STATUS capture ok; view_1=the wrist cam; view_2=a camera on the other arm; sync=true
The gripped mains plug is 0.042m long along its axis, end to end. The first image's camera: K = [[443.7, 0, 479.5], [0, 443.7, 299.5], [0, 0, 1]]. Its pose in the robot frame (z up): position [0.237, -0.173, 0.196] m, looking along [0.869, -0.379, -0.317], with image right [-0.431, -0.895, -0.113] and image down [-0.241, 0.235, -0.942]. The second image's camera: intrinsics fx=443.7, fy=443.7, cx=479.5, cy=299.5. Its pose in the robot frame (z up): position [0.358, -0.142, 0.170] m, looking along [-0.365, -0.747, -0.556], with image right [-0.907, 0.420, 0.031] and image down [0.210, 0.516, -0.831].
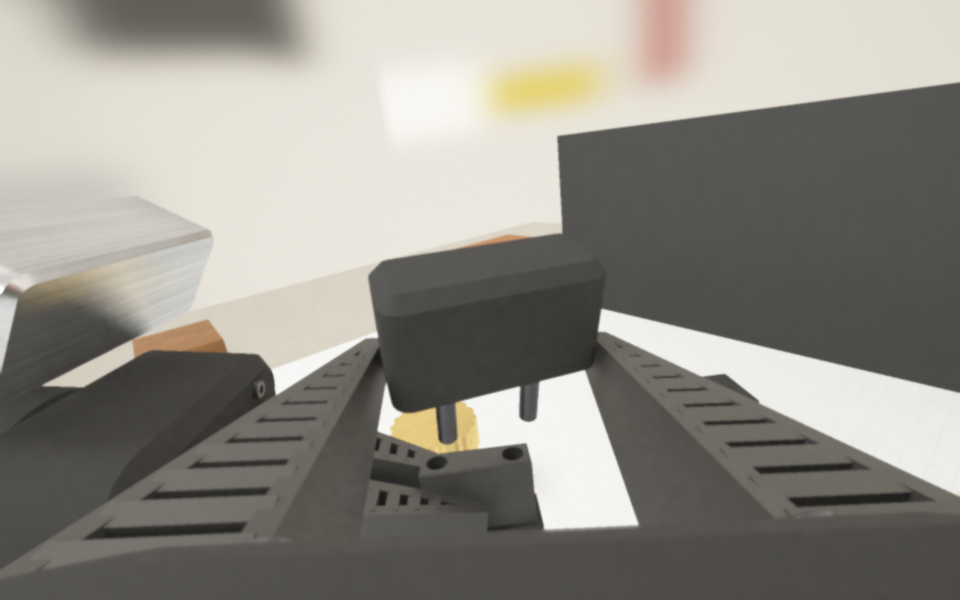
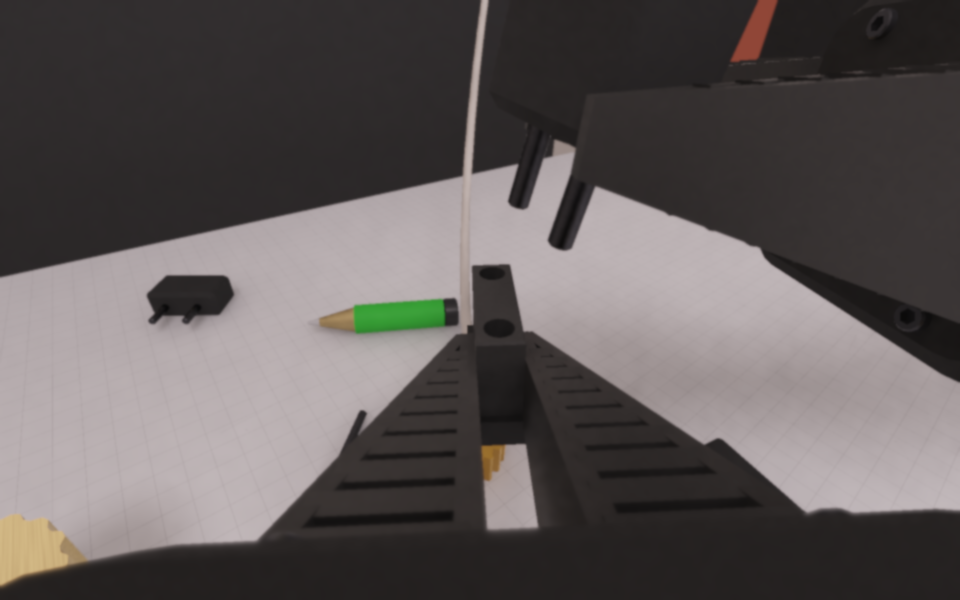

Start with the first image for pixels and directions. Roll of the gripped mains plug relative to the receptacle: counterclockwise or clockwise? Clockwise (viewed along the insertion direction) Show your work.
Across its leading end, its midline runs from (438, 440) to (536, 414)
Matched to the receptacle, that would run from (437, 430) to (540, 424)
So it's rolled about 15° counterclockwise
So: counterclockwise
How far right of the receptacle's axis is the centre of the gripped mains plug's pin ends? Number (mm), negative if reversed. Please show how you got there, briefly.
Leading end at (488, 427), receptacle at (474, 458)
Gap along the axis ≈ 13.0 mm
Pushed straight in, it lands at (494, 476)
Its miss has a component of 17.4 px right
Scale that way ≈ 4.16 px/mm
Offset = 17.4 / 4.16 = 4.2 mm
So: 4.2
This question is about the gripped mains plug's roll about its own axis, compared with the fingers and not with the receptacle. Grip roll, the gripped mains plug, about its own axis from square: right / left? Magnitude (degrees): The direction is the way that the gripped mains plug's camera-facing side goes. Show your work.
Across its leading end, its midline runs from (438, 440) to (536, 414)
Square in the fingers, that would run from (437, 429) to (540, 424)
So it's rolled about 16° right
So: right, 16°
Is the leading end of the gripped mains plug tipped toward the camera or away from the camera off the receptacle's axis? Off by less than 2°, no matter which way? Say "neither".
away
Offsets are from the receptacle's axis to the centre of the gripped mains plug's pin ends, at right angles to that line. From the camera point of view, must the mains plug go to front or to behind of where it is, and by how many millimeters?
To behind, 7.8 mm
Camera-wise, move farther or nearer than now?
Farther
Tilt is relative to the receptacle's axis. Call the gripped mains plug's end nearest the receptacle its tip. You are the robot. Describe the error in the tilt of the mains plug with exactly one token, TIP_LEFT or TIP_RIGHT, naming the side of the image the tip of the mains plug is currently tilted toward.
TIP_LEFT
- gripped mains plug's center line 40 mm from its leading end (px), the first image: (487, 268)
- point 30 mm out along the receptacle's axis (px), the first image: (460, 346)
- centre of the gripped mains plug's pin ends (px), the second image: (536, 224)
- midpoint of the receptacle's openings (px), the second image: (495, 298)
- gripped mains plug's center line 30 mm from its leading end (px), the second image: (596, 41)
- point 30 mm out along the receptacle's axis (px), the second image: (496, 134)
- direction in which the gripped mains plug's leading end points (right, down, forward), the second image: [-0.25, 0.85, 0.46]
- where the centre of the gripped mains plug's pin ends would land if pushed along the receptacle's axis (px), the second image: (532, 285)
